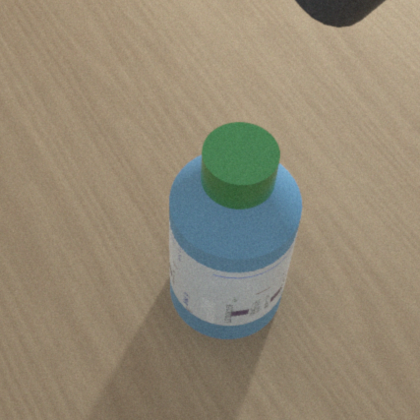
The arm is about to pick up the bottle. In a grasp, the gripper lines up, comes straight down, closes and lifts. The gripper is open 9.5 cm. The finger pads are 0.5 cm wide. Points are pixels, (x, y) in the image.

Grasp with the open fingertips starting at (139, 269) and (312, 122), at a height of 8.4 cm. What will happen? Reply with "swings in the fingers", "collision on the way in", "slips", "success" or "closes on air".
success
